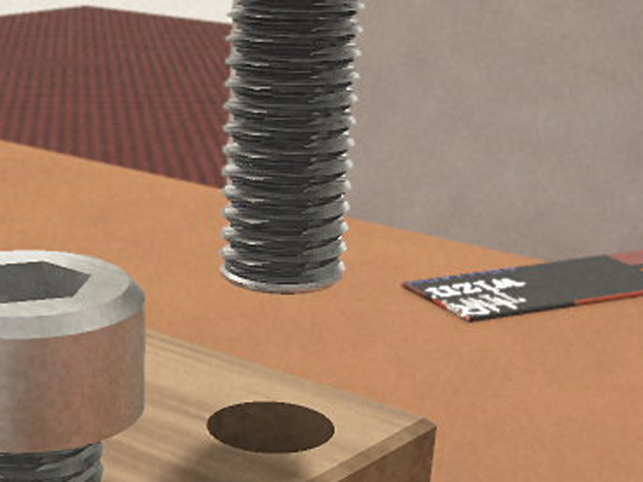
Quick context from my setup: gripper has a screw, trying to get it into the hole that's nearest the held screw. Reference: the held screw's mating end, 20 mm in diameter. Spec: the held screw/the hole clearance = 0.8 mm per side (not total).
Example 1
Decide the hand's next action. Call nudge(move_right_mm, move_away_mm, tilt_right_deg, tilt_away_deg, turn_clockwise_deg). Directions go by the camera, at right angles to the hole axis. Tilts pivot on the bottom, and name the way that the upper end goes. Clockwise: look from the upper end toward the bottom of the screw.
nudge(-0.4, 0.2, 0, 0, 0)
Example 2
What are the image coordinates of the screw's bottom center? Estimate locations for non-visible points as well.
(280, 276)
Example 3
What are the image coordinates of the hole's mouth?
(270, 426)
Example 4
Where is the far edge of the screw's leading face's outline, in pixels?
(281, 259)
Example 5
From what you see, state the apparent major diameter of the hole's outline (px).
128
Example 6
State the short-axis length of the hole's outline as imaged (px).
52
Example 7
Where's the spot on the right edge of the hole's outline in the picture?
(334, 429)
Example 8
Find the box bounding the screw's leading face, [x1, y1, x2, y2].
[223, 259, 338, 294]
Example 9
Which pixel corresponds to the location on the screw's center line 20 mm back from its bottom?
(287, 147)
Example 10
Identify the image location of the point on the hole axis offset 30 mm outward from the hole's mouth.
(279, 251)
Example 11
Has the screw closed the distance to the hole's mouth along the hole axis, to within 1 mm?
No
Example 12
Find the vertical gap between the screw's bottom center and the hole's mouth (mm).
26
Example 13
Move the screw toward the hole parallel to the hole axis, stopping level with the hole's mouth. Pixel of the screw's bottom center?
(272, 426)
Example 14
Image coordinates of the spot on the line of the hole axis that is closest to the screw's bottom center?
(278, 275)
